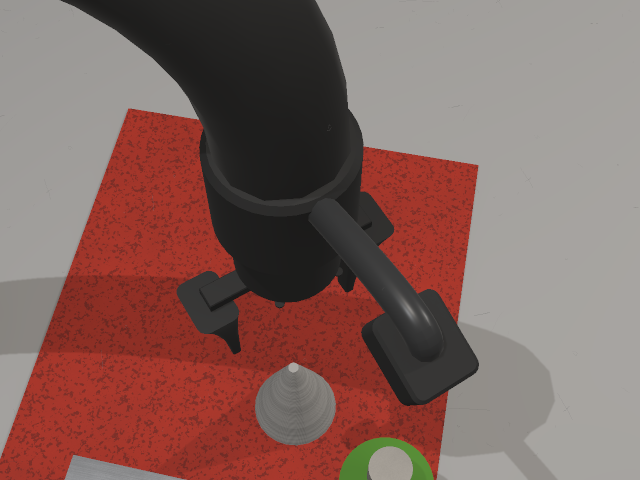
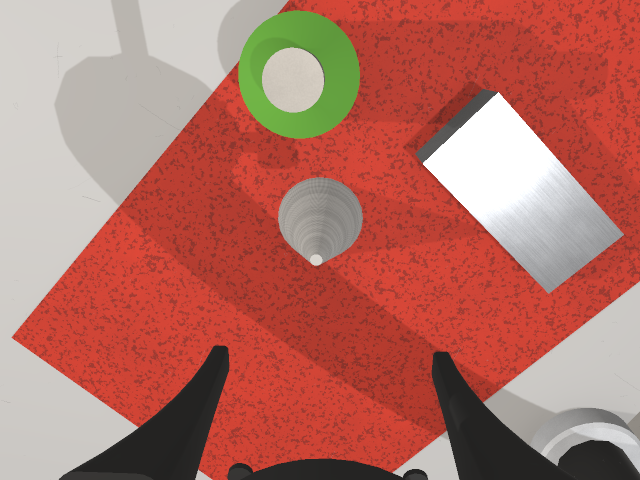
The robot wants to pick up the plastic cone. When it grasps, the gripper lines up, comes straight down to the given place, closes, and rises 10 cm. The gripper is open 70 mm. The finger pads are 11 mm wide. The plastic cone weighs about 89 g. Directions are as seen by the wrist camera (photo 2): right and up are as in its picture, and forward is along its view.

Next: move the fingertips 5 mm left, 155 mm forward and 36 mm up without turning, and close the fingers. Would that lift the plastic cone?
Yes

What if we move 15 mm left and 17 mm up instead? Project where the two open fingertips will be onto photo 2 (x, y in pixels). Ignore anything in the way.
(186, 308) and (389, 313)

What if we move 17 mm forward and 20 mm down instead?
(236, 401) and (422, 407)

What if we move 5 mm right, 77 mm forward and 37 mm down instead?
(265, 397) and (407, 401)

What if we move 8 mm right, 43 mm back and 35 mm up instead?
(232, 263) and (502, 270)
